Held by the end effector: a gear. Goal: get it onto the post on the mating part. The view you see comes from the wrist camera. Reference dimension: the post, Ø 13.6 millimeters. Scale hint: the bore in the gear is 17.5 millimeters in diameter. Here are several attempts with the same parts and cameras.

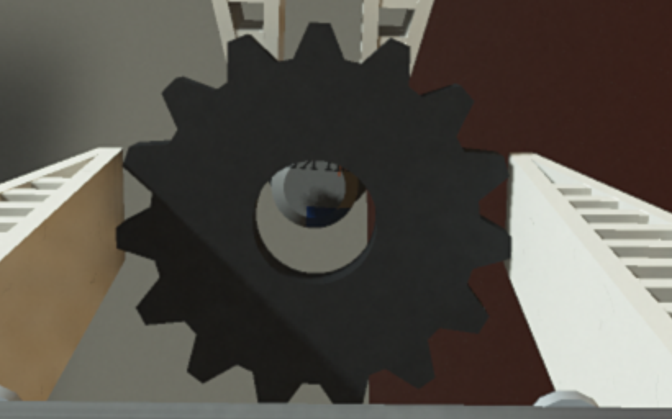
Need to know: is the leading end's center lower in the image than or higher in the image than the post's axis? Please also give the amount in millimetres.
lower, 2.8 mm

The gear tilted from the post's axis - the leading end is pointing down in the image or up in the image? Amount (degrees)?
0°
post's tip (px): [314, 187]

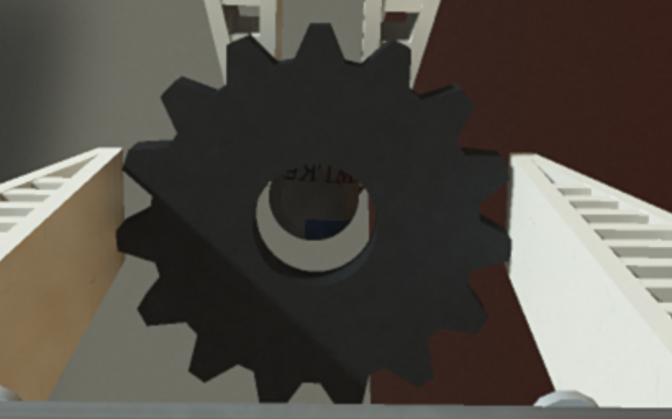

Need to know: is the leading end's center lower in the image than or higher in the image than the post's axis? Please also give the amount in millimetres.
lower, 1.6 mm

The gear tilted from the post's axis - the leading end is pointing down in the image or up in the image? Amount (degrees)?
0°
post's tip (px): [313, 199]

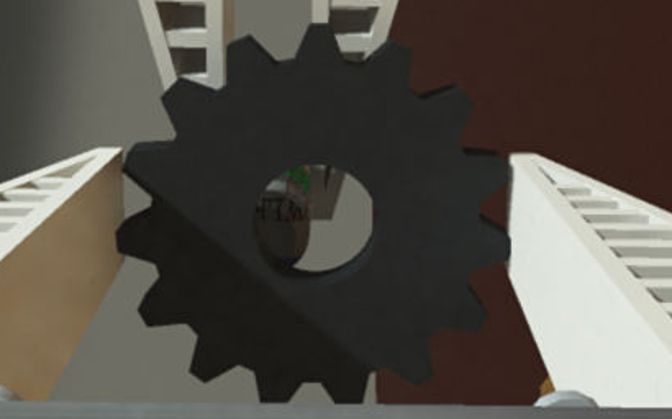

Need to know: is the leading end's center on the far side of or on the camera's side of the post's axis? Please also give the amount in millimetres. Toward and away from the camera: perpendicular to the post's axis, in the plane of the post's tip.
camera's side, 6.0 mm

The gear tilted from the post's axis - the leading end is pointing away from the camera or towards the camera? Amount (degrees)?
away, 3°
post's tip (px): [264, 237]

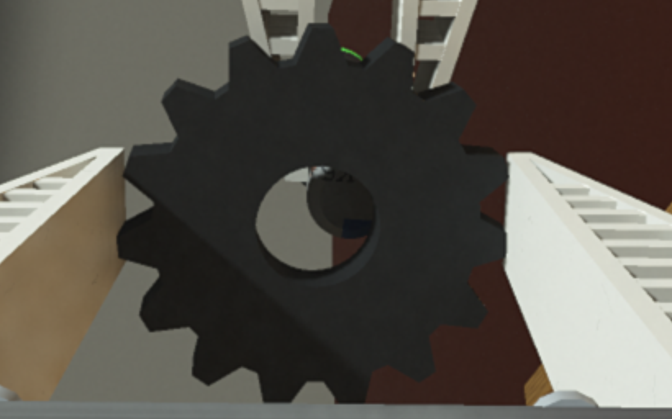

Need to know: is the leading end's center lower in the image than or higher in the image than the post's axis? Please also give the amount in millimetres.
lower, 0.3 mm

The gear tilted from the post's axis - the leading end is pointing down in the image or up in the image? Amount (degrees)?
down, 1°
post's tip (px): [351, 199]

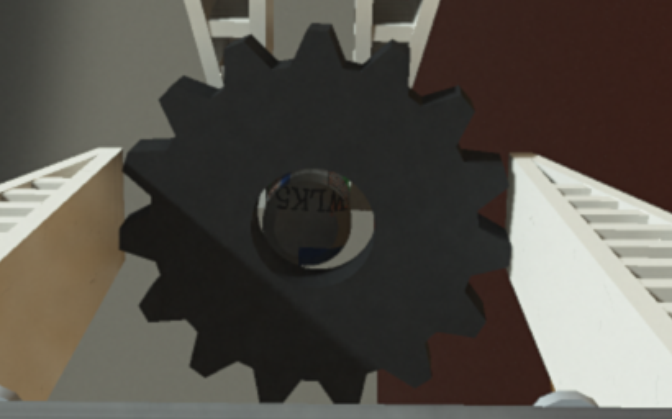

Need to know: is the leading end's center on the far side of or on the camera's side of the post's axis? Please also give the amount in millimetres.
camera's side, 3.6 mm

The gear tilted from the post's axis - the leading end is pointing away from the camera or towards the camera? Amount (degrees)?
0°
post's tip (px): [306, 228]

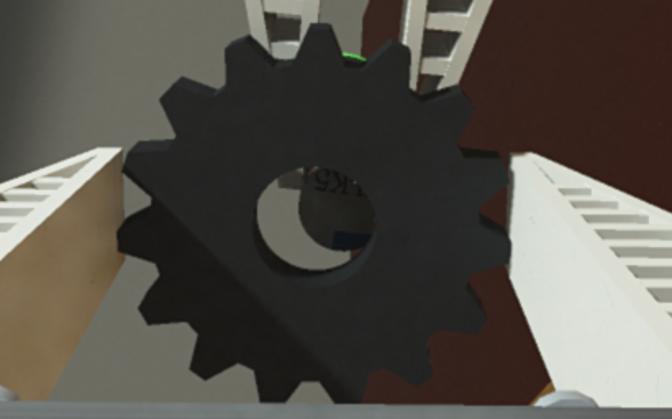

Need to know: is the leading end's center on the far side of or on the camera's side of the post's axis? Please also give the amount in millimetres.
camera's side, 0.3 mm

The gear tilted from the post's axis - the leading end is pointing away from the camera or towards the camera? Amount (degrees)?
0°
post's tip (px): [343, 211]

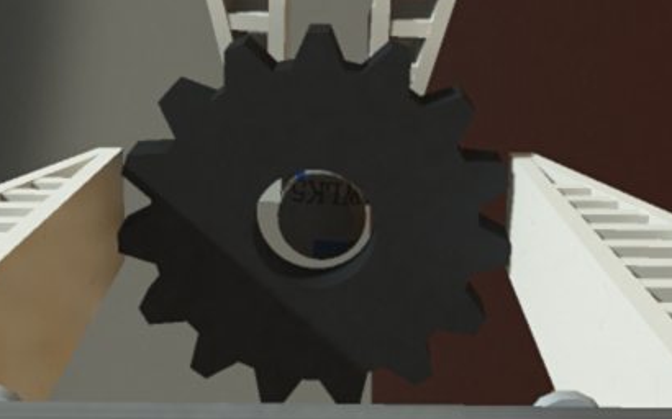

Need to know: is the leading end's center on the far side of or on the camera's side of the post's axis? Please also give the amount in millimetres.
camera's side, 2.6 mm

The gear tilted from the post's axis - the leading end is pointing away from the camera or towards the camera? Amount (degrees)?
towards, 3°
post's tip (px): [321, 220]

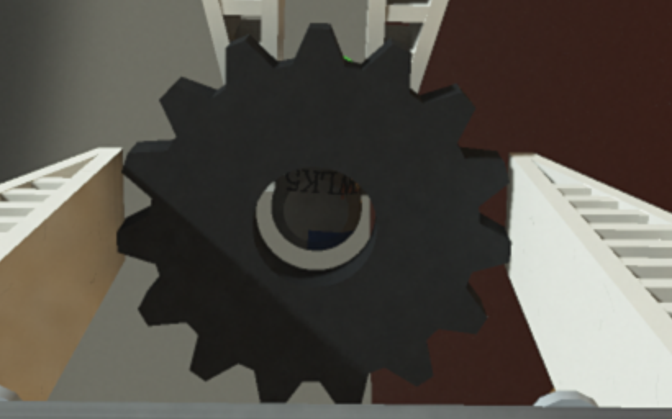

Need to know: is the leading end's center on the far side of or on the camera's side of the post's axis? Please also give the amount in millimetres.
0.0 mm

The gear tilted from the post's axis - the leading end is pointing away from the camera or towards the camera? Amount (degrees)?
0°
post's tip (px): [316, 211]
